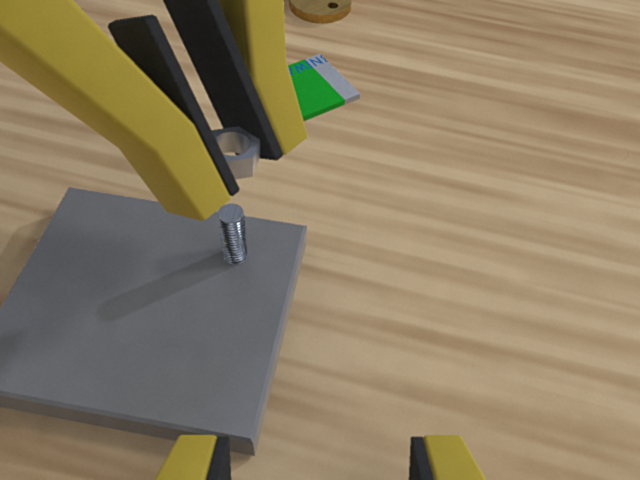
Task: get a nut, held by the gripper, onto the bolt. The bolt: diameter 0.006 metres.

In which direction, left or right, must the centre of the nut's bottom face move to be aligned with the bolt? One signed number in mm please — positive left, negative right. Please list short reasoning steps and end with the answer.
Leading end at [232, 163], bolt at [230, 212]
Gap along the axis ≈ 19.8 mm
Pushed straight on, it lands at [238, 227]
Its miss has a component of 6.0 px right
Scale that way ≈ 4.54 px/mm
Offset = 6.0 / 4.54 = 1.3 mm
Final answer: 1.3
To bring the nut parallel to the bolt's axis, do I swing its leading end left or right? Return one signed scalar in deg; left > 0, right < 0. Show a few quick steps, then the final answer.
Leading end at [232, 163]
10 mm back along its center line: [232, 122]
If it were straight, that would be at [228, 125]
The difference has a component of 4.7 px right
At about 5.48 px/mm, that's 4.7 / 5.48 = 0.9 mm
Its top leans asin(0.9 / 10) = 5° that way, so its leading end points left
Final answer: -5
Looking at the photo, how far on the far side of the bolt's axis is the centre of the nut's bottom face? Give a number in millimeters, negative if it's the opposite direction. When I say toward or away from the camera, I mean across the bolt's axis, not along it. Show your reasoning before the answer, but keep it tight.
Leading end at [232, 163], bolt at [230, 212]
Gap along the axis ≈ 19.8 mm
Pushed straight on, it lands at [238, 227]
Its miss has a component of 15.3 px to the near side
Scale that way ≈ 3.48 px/mm
Offset = 15.3 / 3.48 = 4.4 mm
Final answer: -4.4
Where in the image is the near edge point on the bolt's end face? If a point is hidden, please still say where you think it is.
[231, 222]
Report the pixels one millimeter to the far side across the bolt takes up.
3.4
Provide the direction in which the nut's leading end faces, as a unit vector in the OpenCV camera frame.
[-0.11, 0.67, 0.73]
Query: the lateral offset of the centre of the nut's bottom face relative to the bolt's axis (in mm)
4.6
